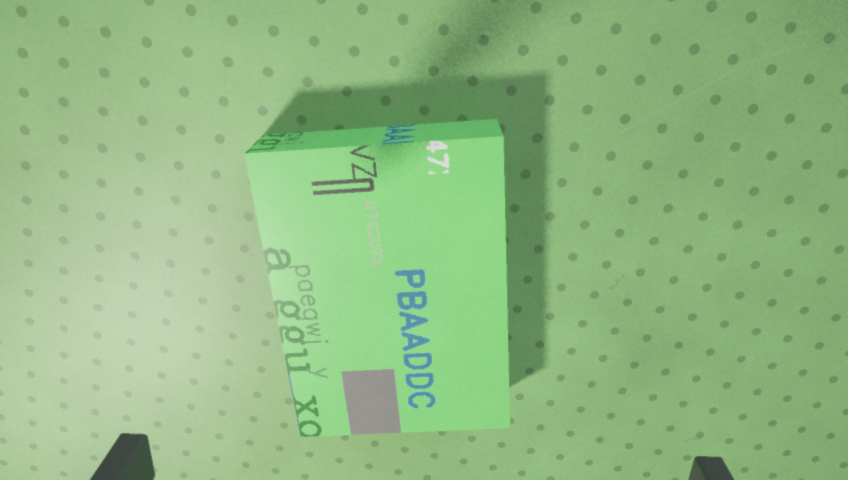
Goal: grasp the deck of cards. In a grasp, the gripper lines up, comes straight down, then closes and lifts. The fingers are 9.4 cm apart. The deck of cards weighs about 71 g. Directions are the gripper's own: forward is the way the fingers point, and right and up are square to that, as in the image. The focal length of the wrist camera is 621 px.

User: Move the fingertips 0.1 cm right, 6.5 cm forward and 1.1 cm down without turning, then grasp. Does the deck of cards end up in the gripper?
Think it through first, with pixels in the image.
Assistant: Open fingertips: [258, 316] and [596, 329]
Their height above the table: 1.0 cm
Way in: clear.
The fingers overlap it by 0.7 cm from their tips.
Width at the pads: 6.2 cm
Once gripped, the pads press on it about 5° from head-on.
Weight: about 71 g
Center of mass: [392, 288], 1.0 cm horizontally from the middle of where it's gripped
The pads can hold that.
Answer: Yes
